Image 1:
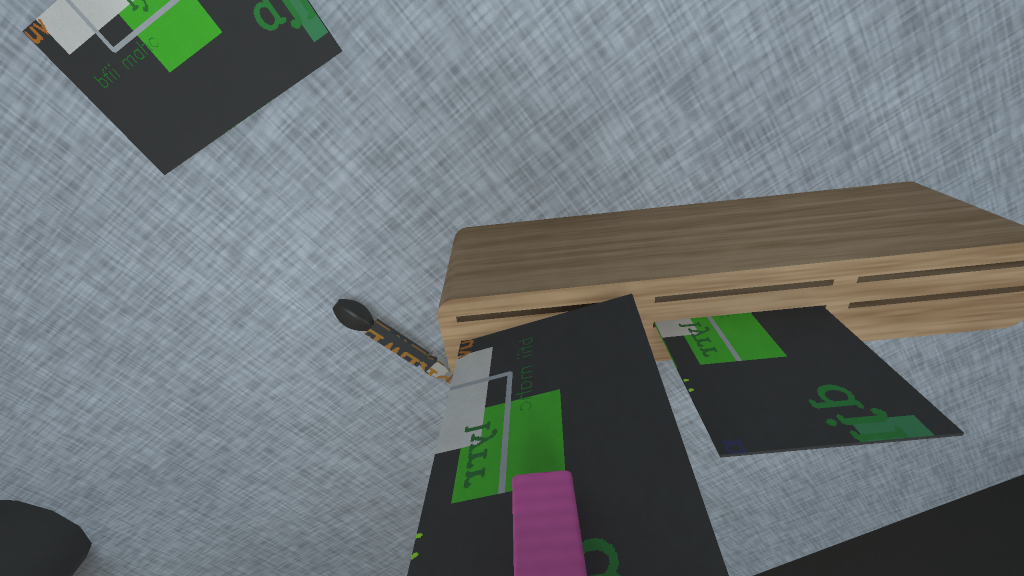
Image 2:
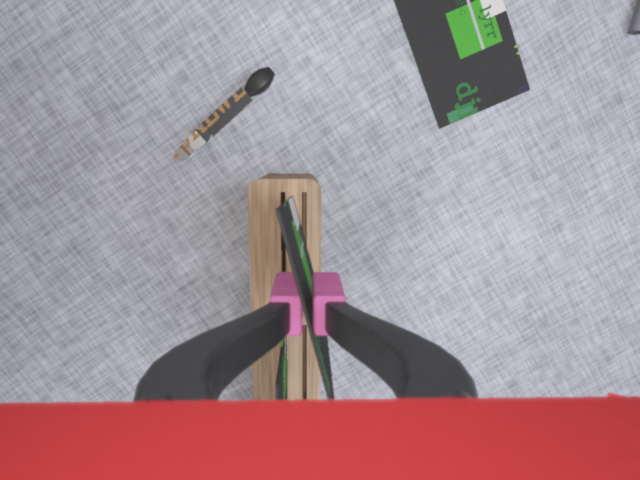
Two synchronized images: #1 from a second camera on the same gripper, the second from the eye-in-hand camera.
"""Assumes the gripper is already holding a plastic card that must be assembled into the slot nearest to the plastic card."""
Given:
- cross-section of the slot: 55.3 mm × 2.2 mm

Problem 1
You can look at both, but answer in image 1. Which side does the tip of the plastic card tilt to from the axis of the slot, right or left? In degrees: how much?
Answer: 4 deg right
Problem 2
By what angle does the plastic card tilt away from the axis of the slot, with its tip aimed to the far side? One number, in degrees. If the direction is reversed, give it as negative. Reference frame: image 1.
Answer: 0
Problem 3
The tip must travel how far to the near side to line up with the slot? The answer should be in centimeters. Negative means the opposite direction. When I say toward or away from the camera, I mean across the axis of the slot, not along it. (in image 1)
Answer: -0.17
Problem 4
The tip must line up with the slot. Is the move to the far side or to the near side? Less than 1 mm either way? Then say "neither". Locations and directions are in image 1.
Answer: far side
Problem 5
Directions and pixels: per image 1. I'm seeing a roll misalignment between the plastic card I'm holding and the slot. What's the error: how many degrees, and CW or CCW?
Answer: 15° CCW
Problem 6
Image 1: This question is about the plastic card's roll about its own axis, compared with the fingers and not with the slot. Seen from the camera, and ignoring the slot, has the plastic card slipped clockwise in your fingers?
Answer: No
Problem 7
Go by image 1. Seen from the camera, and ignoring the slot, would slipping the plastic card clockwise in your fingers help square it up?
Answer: Yes
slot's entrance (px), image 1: (543, 310)
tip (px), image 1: (543, 319)
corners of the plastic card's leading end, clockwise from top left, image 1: (464, 340), (627, 294), (627, 296), (465, 343)
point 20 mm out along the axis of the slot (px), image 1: (549, 350)
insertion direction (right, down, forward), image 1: [-0.03, -0.52, 0.86]
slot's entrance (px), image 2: (304, 252)
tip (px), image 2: (308, 255)
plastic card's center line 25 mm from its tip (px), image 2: (308, 267)
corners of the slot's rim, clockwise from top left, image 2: (302, 192), (307, 192), (307, 310), (302, 310)
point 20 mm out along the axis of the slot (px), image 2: (304, 264)
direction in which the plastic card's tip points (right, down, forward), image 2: [-0.02, -0.14, 0.99]
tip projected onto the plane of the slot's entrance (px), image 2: (308, 251)
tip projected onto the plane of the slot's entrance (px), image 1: (541, 306)
